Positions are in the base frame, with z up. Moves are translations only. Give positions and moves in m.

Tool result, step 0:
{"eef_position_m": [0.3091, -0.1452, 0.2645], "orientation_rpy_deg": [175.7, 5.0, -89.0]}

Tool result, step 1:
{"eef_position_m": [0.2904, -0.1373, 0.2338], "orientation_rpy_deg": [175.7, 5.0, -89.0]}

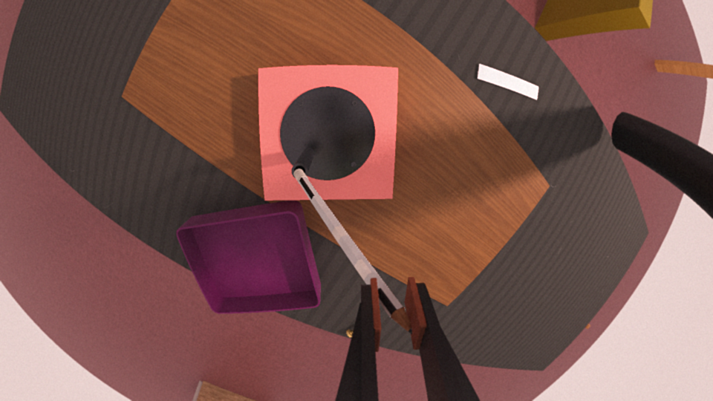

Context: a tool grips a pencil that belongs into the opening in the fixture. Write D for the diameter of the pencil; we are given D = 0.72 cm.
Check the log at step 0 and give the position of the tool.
[0.3091, -0.1452, 0.2645]
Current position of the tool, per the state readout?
[0.2904, -0.1373, 0.2338]
